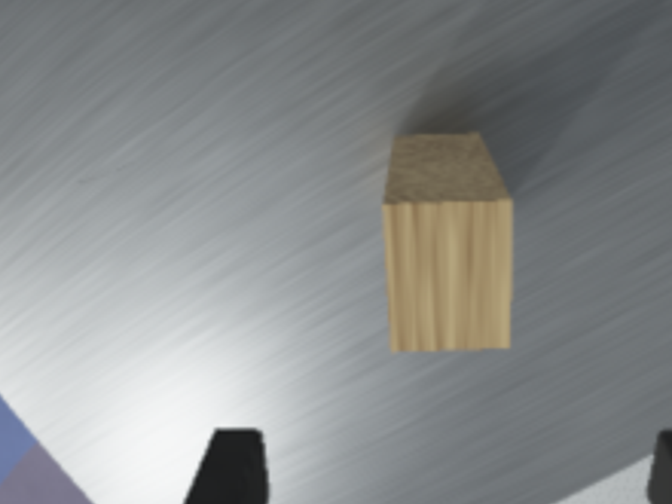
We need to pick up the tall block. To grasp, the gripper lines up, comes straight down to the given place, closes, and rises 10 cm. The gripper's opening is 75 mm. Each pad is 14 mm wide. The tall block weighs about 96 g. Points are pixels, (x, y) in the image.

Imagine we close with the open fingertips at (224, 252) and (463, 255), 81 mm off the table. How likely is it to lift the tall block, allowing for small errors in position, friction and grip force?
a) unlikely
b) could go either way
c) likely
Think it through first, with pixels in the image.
Way in: a finger hits the tall block at (471, 308).
Answer: a
